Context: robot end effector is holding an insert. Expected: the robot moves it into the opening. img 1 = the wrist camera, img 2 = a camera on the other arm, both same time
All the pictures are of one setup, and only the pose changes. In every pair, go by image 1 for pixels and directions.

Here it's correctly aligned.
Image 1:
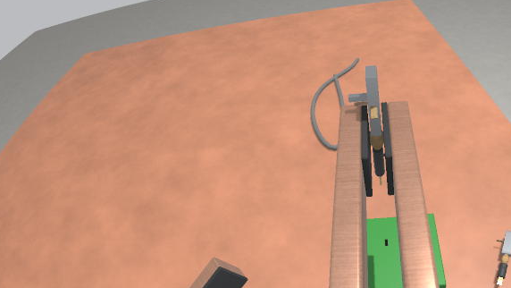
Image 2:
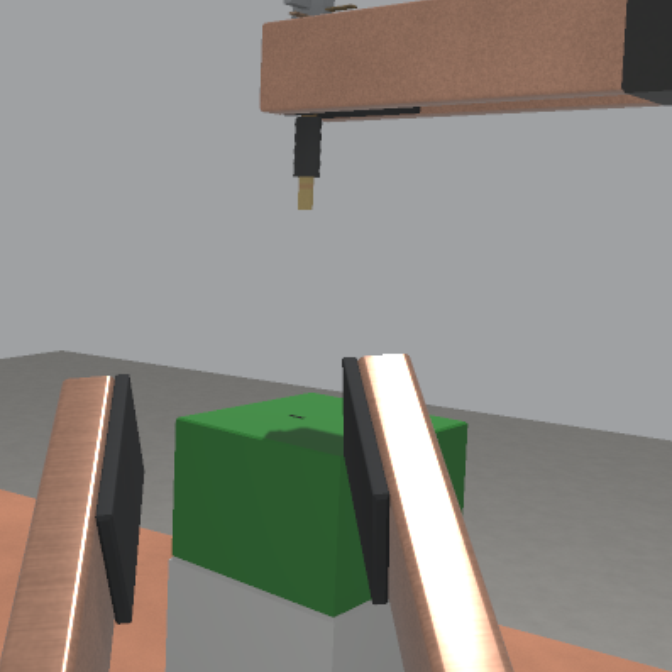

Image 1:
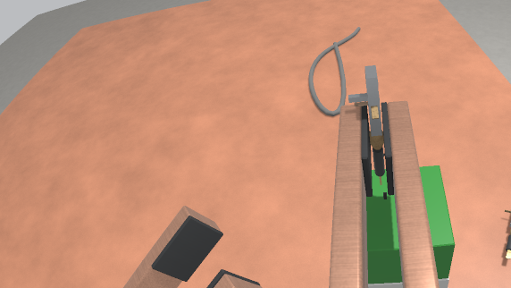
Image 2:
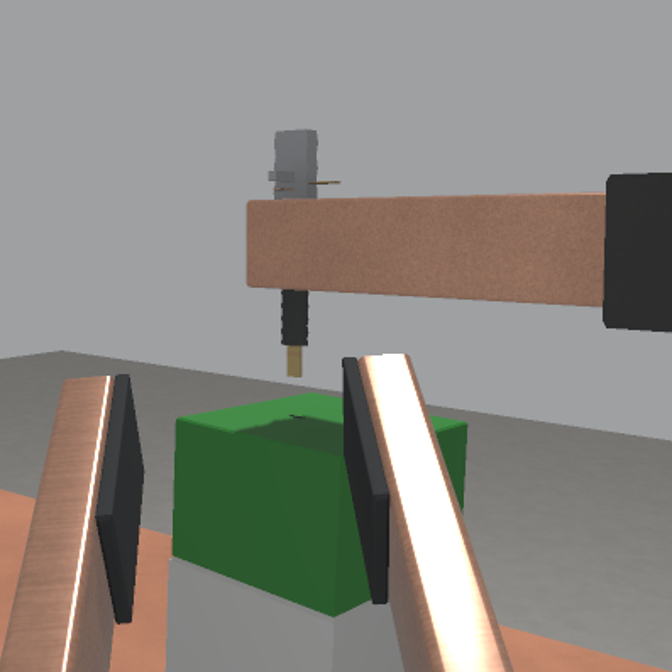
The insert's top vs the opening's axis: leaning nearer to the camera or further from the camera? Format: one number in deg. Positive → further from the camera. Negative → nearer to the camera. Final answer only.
2

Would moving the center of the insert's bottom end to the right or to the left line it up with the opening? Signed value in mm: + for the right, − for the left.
2
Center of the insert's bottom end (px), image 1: [380, 182]
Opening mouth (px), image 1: [385, 195]
